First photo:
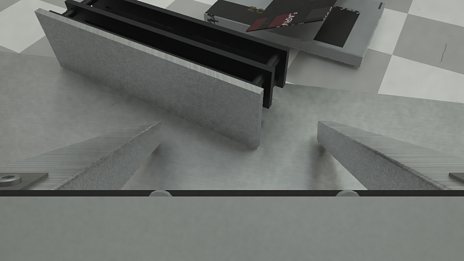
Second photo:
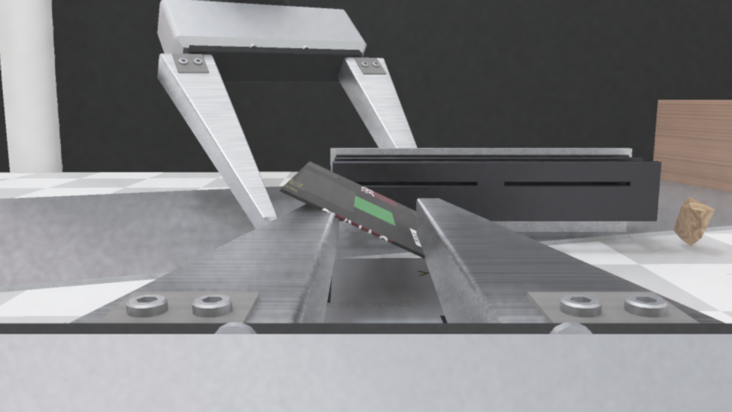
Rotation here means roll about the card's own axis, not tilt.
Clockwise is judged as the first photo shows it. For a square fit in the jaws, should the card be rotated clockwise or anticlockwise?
Clockwise
